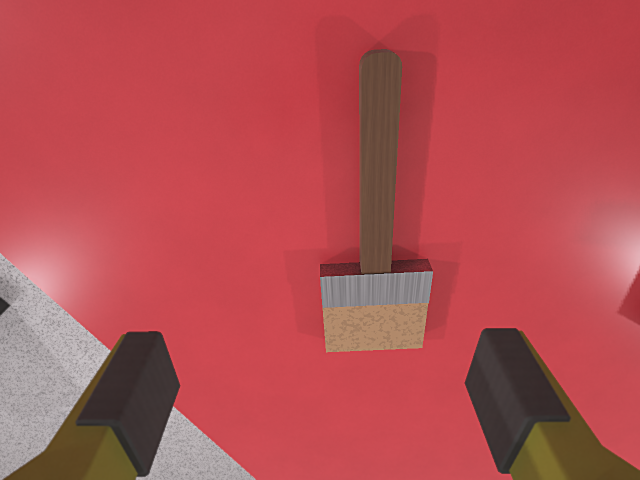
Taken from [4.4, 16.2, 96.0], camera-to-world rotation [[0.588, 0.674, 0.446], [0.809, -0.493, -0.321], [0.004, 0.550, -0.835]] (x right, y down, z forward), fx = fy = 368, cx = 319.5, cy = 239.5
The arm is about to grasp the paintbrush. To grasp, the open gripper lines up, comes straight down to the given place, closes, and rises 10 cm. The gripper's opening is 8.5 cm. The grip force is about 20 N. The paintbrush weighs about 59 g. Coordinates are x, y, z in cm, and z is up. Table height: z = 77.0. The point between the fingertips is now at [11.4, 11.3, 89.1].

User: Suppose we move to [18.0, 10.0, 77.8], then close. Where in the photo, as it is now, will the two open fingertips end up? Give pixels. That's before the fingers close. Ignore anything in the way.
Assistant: [298, 275] and [433, 273]

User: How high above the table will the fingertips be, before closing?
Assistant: 0.8 cm

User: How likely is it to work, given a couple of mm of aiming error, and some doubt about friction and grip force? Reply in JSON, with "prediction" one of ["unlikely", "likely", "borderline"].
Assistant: {"prediction": "borderline"}

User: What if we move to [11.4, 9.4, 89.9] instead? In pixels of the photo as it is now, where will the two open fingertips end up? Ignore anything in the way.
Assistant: [118, 407] and [417, 404]

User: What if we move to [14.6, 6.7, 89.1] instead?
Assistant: [155, 455] and [389, 453]

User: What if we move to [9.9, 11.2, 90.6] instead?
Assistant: [100, 380] and [465, 377]
